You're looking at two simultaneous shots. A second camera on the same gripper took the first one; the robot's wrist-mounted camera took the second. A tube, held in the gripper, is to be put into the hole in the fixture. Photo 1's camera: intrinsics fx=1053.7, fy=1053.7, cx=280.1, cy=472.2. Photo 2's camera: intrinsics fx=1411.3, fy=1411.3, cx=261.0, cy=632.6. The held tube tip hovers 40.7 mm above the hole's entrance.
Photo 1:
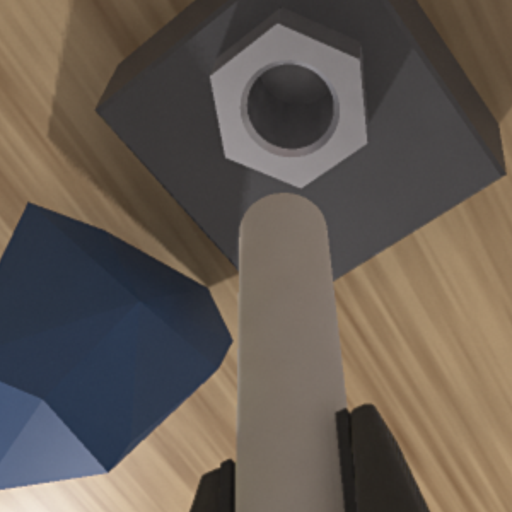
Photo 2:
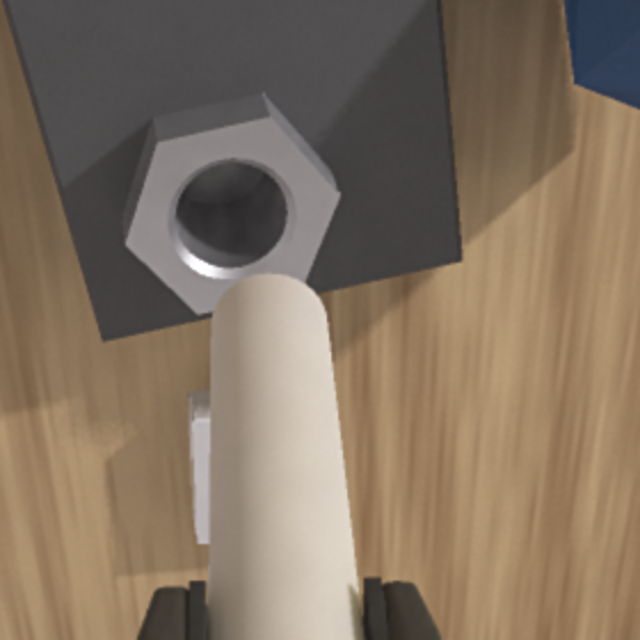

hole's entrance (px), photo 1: [289, 110]
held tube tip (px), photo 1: [283, 233]
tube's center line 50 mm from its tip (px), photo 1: [291, 408]
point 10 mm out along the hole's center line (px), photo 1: [285, 131]
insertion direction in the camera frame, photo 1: [0.09, -0.67, 0.74]
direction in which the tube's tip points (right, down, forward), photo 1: [-0.02, -0.66, 0.75]
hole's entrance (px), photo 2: [232, 220]
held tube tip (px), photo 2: [269, 327]
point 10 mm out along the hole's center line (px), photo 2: [239, 251]
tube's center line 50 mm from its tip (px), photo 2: [281, 562]
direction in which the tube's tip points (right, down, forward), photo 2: [-0.02, -0.66, 0.75]
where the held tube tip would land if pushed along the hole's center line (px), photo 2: [234, 188]
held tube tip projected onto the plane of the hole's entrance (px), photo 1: [300, 133]
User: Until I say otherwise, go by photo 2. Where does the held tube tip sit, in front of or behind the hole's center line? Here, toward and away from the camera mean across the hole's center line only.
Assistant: in front
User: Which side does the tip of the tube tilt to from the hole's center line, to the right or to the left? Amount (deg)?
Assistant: right, 5 degrees
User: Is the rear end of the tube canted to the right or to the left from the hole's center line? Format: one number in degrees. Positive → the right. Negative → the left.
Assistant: -5
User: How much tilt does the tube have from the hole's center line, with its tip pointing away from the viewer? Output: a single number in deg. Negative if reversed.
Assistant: 3
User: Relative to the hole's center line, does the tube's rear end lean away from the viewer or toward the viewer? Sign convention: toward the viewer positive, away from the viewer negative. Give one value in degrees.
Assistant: 3
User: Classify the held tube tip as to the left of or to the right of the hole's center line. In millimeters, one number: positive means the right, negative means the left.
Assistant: 1.4
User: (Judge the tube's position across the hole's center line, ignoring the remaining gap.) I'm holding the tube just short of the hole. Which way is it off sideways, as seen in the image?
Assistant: Right.
